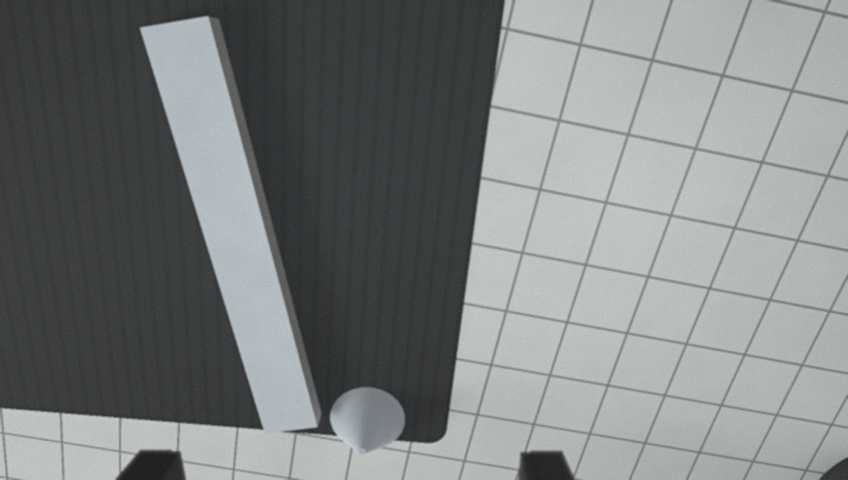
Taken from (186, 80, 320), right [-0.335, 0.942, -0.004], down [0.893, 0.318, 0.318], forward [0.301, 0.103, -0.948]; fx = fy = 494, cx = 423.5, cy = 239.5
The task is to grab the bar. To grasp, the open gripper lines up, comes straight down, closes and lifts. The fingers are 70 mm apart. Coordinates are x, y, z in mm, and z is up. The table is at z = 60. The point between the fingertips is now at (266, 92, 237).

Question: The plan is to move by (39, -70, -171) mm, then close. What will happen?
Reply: It's held firmly, and lifts cleanly.
